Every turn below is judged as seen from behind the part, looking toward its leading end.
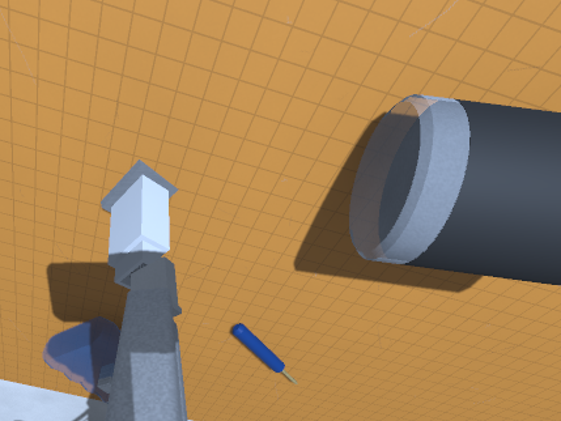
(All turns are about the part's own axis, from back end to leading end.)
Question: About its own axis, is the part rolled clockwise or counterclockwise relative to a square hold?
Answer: counterclockwise

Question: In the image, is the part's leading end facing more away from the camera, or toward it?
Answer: away

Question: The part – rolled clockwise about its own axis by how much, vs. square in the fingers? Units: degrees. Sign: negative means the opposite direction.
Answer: -29
